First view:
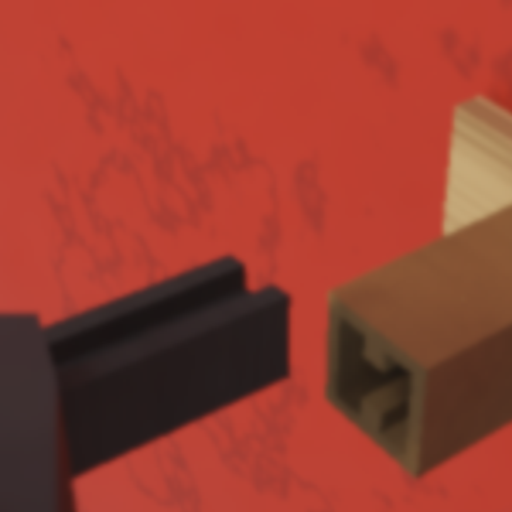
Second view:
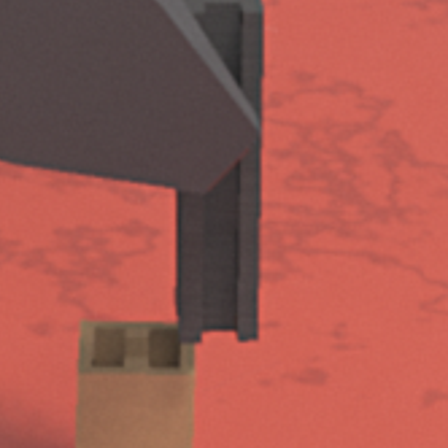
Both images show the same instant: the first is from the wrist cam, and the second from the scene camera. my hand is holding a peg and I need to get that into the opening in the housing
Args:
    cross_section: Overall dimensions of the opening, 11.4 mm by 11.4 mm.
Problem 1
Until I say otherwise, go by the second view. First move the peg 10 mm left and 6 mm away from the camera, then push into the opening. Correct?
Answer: Not yet. Tilt the peg's rear end 3° away from the camera, pivoting on its leading end. Roll it 5° clockwise, as seen from its rear end. Then make that move, and push it straight in.

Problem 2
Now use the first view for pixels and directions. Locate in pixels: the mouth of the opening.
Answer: [372, 385]

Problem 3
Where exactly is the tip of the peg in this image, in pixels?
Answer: [260, 315]

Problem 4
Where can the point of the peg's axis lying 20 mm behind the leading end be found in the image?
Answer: [90, 388]

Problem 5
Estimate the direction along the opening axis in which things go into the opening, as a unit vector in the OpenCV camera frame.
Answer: [0.77, -0.37, 0.53]

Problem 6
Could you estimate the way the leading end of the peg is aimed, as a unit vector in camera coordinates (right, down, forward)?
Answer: [0.75, -0.33, 0.57]

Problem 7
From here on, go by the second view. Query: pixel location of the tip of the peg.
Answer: [216, 323]

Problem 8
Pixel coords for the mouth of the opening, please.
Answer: [136, 347]

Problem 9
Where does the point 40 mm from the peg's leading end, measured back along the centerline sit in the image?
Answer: [219, 45]

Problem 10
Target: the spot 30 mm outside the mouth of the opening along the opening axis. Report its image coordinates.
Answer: [141, 139]

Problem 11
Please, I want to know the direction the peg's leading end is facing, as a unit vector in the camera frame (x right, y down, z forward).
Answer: [-0.07, 0.88, 0.47]

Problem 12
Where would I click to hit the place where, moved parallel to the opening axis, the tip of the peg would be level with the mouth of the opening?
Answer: [214, 370]

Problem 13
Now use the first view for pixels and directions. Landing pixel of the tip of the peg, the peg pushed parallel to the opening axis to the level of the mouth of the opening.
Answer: [312, 290]
